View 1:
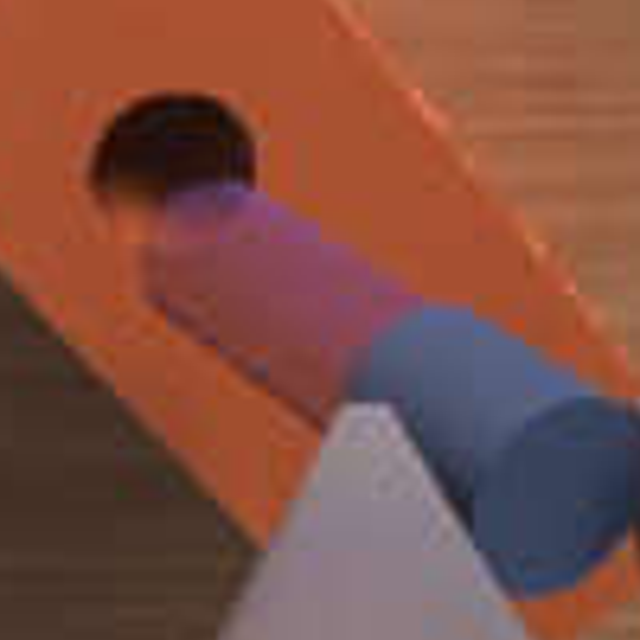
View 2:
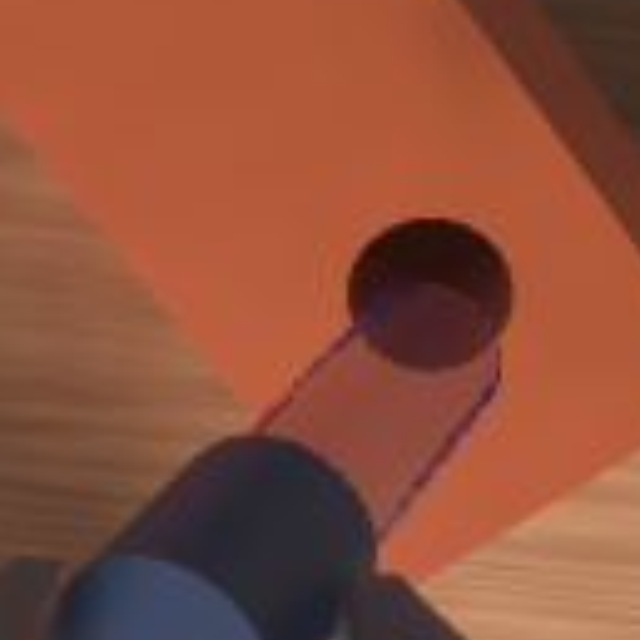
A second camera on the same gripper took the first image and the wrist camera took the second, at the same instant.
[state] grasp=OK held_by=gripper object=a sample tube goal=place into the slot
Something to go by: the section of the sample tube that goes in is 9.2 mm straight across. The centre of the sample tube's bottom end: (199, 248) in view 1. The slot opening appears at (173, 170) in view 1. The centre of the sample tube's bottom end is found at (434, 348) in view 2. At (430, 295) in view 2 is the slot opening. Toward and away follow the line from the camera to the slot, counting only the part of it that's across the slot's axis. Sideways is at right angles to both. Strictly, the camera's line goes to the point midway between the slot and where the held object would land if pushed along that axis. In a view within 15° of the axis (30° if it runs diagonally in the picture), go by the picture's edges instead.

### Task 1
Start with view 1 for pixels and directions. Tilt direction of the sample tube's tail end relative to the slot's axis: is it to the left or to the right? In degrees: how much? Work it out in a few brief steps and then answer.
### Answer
Leading end at (199, 248)
30 mm back along its center line: (482, 444)
If it were straight, that would be at (299, 476)
The difference has a component of 182.4 px to the right
At about 19.58 px/mm, that's 182.4 / 19.58 = 9.3 mm
Its tail end leans asin(9.3 / 30) = 18° that way, so its leading end points to the left
Final answer: Right, 18°
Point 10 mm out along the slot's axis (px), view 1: (199, 228)
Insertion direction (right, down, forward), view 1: [-0.09, -0.36, 0.93]
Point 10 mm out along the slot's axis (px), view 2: (431, 361)
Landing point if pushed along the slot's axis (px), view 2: (432, 280)
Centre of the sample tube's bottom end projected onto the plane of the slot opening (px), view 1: (172, 186)
